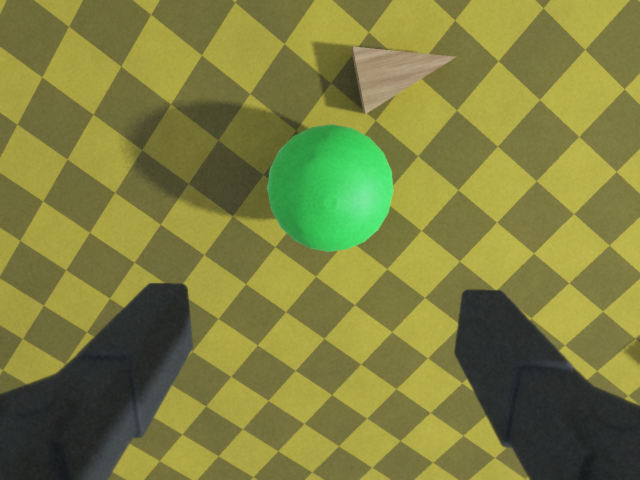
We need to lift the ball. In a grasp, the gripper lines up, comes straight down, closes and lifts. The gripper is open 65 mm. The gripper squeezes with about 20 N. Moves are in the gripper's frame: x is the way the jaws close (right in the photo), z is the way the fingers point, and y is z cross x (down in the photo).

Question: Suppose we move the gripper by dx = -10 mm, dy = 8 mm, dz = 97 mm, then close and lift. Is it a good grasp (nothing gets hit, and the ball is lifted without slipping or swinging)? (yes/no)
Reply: no

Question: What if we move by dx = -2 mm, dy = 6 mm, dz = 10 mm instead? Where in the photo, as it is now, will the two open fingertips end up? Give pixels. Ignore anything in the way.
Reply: (197, 320) and (437, 325)

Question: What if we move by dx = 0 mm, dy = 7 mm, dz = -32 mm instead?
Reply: (137, 443) and (507, 452)

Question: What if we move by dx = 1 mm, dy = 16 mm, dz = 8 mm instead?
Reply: (206, 355) and (444, 361)

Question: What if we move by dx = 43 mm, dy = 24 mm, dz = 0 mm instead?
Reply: (363, 403) and (613, 409)

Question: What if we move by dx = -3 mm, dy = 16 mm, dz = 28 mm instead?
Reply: (213, 318) and (415, 322)

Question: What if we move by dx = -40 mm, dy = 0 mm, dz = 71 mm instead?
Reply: (149, 231) and (307, 234)

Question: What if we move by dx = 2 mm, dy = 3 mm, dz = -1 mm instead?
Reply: (197, 331) and (463, 337)
